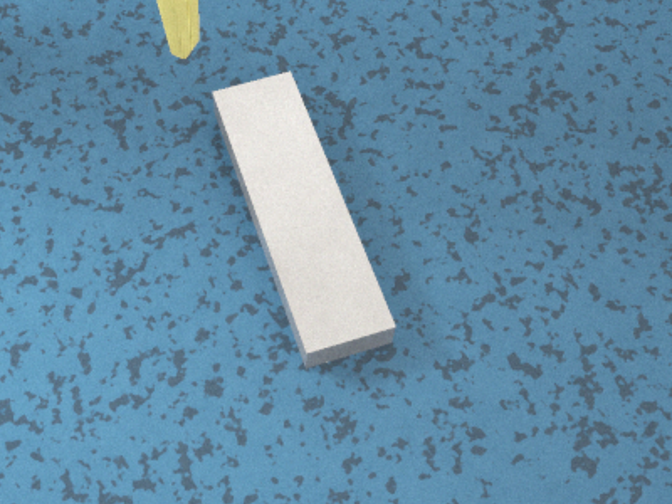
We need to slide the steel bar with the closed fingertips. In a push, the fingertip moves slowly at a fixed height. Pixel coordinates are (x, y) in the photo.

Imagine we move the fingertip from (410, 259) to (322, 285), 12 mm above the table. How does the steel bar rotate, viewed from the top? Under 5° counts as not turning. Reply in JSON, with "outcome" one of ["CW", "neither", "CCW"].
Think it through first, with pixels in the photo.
In the photo, it goes mostly left.
The center of mass is at (297, 211).
The push's line passes below the center of mass.
Pushing left, below the center of mass, turns it clockwise.
Answer: {"outcome": "CW"}
